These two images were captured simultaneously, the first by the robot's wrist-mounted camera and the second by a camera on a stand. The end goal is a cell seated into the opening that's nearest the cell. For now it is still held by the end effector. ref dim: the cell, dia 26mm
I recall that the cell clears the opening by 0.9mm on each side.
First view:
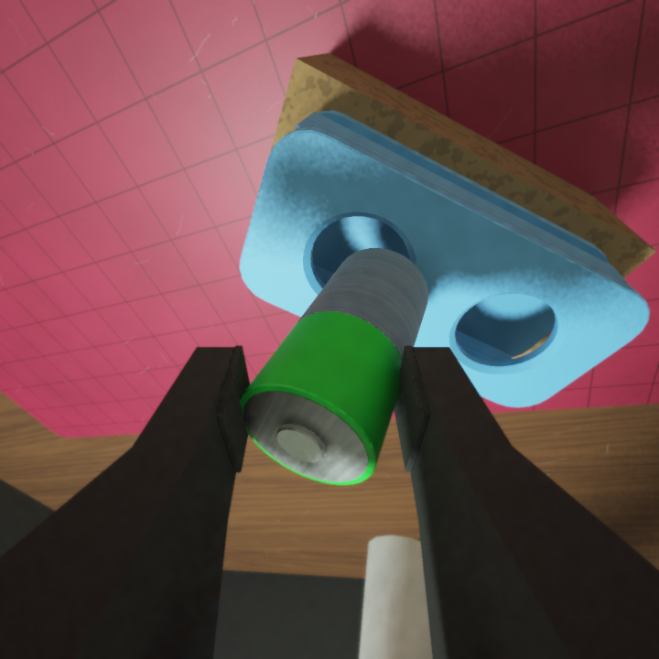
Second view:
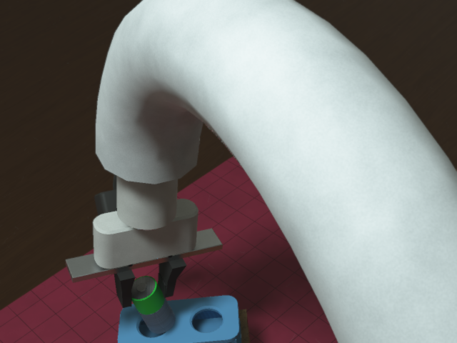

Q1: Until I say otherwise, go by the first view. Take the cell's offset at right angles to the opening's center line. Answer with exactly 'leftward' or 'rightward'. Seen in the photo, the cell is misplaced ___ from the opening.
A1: rightward
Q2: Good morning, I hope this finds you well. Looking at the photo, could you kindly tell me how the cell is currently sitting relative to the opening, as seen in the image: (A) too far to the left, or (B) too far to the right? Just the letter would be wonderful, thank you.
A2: B
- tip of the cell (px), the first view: (380, 291)
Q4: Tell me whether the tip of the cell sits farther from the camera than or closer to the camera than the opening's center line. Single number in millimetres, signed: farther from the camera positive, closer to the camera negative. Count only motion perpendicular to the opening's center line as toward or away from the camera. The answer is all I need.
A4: 3.9
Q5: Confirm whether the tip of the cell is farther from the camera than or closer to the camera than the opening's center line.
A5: farther
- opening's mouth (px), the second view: (153, 323)
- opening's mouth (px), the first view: (358, 267)
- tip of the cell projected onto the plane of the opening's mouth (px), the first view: (381, 284)
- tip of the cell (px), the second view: (161, 321)
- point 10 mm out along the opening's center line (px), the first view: (353, 287)
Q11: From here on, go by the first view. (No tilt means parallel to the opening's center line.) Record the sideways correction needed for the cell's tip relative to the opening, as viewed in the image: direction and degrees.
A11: Left, 11°
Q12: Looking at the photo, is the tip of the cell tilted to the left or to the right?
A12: To the right.
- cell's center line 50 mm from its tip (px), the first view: (302, 440)
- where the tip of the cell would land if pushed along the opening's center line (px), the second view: (162, 324)
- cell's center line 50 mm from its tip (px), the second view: (142, 287)
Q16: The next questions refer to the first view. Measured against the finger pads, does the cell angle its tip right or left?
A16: right
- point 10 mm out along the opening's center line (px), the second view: (151, 316)
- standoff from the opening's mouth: 3.9 mm
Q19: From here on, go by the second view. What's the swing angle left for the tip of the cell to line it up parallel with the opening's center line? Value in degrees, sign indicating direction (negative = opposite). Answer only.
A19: 11
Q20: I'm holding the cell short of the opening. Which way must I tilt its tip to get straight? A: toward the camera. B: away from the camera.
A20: A
